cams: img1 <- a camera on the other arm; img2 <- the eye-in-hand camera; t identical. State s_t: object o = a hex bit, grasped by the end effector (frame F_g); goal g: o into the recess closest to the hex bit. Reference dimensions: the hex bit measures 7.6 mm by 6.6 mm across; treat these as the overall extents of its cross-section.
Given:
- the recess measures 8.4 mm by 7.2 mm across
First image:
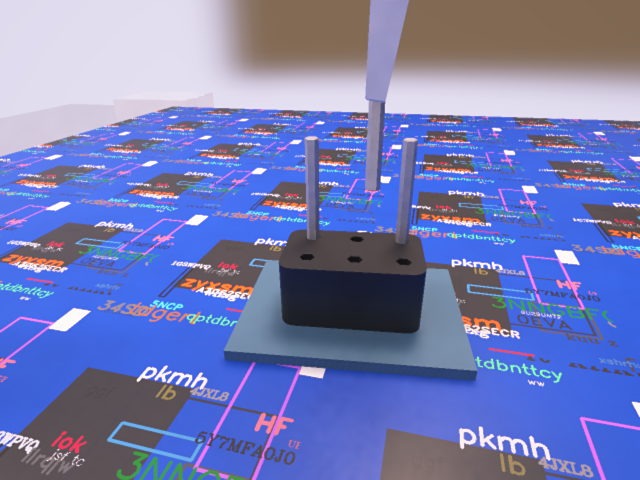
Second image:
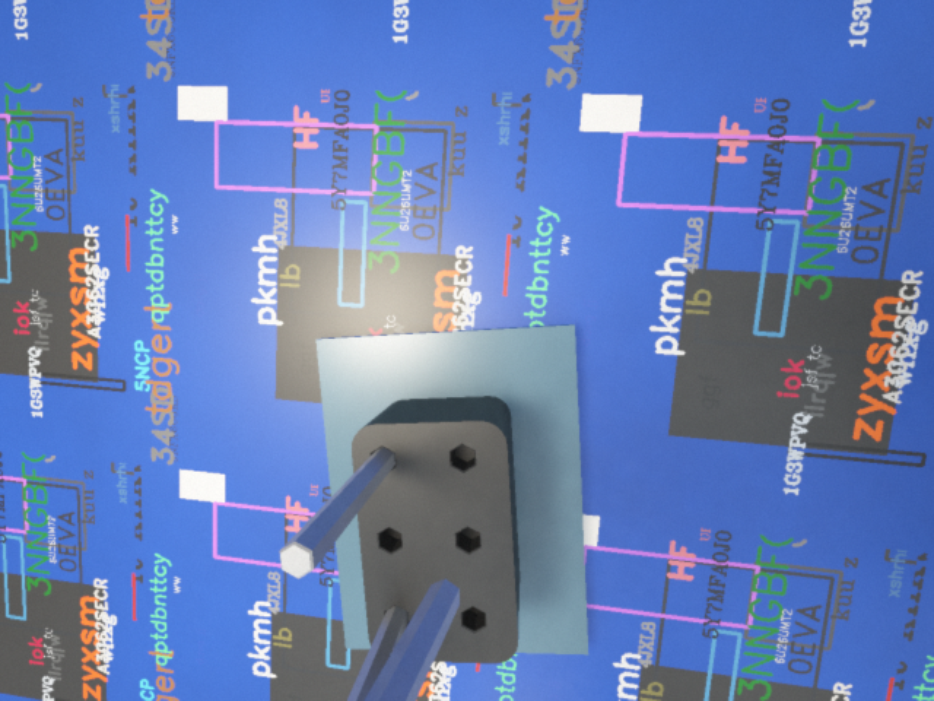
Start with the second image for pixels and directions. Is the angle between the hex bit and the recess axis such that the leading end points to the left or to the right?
right

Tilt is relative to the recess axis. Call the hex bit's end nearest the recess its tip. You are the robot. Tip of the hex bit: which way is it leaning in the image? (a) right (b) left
a

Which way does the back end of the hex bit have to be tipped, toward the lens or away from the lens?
Toward the lens

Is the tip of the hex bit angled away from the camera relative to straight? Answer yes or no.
no

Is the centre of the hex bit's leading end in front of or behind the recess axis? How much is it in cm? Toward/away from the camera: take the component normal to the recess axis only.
0.71 cm in front

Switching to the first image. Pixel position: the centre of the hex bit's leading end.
x=372, y=190

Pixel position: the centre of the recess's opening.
x=355, y=258

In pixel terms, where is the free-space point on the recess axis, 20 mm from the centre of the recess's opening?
x=356, y=224

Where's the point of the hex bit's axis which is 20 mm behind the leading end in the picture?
x=374, y=148

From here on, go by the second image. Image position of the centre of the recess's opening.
x=468, y=540

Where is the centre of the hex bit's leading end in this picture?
x=446, y=593

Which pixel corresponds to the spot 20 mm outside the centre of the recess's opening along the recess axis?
x=459, y=577

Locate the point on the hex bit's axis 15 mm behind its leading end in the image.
x=423, y=637

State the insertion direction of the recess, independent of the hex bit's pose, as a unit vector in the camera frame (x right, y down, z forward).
[0.12, -0.11, 0.99]

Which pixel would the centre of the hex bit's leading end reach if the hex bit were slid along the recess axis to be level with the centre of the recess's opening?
x=466, y=517

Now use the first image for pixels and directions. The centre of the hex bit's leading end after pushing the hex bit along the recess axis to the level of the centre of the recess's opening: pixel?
x=368, y=259
